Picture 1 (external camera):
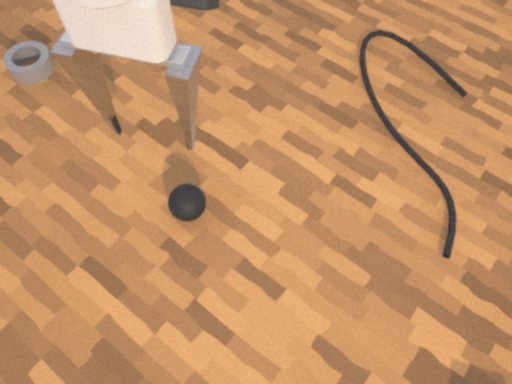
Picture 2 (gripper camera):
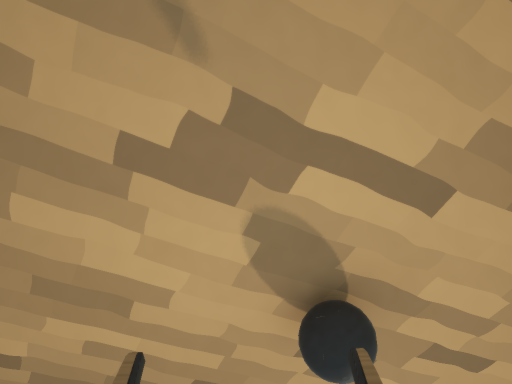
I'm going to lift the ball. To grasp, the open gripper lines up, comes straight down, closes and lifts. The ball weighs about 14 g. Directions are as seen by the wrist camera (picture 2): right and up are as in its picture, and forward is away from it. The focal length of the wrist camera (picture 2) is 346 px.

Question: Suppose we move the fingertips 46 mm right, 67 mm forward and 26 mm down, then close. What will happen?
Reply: A finger catches its edge, and pushes it aside.

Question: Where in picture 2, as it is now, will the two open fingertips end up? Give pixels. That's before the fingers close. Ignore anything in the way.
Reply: [275, 344] and [401, 342]

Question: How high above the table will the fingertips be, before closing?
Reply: 7 mm
